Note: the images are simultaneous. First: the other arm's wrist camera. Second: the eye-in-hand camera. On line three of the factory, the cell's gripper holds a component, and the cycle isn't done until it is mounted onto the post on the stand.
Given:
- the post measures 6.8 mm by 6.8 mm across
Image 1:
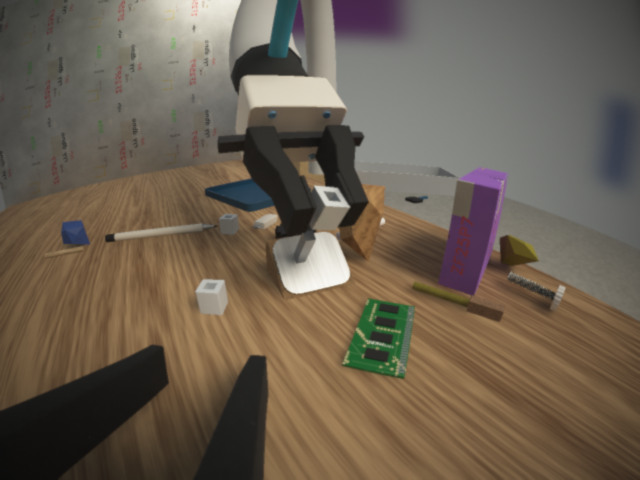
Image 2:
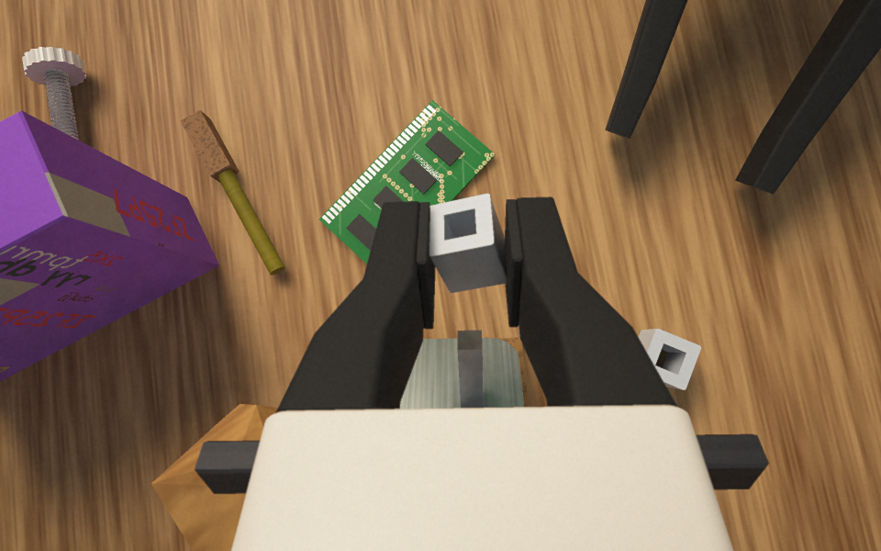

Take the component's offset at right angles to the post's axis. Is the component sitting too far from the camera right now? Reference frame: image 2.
Yes
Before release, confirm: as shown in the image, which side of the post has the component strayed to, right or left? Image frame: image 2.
Right
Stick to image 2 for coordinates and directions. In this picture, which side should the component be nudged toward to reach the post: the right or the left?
It should be nudged toward the left.
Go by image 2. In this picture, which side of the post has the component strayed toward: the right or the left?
It has strayed toward the right.
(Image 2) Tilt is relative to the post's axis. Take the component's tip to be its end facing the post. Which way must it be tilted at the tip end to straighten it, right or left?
left
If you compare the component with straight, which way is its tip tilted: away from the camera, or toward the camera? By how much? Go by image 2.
Away from the camera, 11 degrees
